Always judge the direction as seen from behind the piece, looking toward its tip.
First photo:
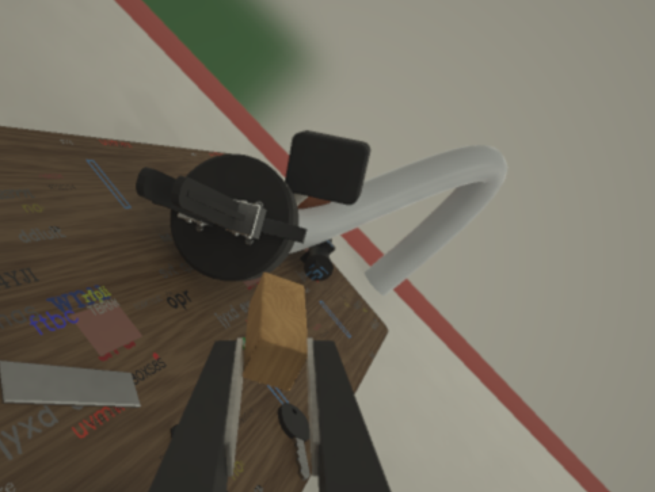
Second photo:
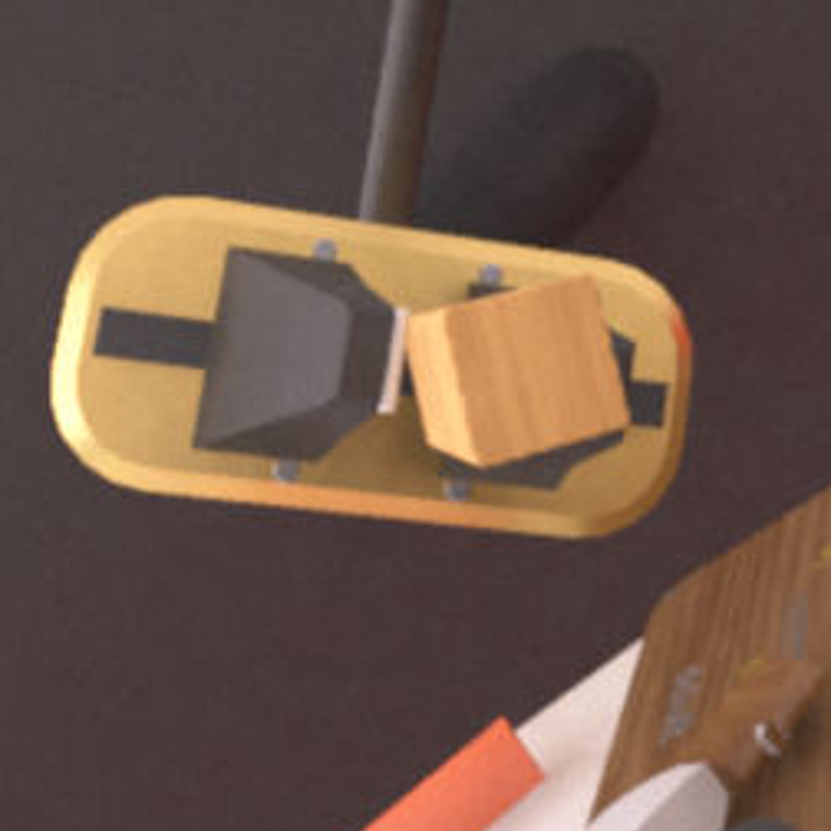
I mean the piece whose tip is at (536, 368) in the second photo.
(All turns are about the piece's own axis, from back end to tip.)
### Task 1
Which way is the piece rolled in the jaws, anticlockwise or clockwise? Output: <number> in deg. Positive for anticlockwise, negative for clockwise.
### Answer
-22
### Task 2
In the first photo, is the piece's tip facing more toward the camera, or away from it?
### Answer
away
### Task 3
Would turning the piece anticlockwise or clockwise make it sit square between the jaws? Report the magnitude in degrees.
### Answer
anticlockwise, 22°
